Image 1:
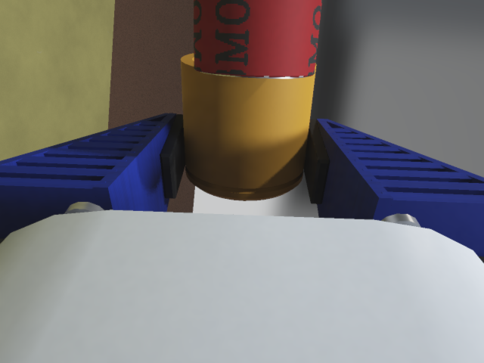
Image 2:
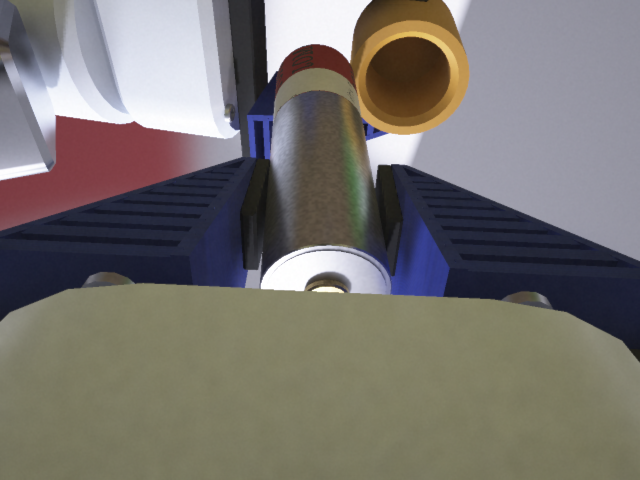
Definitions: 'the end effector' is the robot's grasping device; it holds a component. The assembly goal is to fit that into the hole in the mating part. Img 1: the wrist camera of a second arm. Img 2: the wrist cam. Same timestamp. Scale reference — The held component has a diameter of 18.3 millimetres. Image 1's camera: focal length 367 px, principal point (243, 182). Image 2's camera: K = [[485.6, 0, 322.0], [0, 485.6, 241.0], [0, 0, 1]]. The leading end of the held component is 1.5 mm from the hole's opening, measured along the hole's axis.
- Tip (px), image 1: (253, 73)
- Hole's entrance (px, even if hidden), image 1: (248, 59)
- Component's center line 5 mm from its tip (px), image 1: (255, 38)
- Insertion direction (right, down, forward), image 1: [-0.03, 0.89, 0.46]
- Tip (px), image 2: (315, 82)
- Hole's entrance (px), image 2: (407, 82)
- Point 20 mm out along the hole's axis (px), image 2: (412, 125)
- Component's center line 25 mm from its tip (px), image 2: (318, 139)
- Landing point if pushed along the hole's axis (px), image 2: (316, 79)
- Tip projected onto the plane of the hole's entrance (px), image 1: (253, 82)
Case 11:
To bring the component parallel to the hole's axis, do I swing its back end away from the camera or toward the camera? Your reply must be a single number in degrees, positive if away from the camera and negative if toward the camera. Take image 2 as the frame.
-1
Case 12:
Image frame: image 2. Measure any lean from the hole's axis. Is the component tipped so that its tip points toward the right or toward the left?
Its tip points toward the left.
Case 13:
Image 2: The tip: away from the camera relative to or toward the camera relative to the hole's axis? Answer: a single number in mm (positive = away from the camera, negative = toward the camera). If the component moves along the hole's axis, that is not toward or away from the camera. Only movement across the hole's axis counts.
0.1
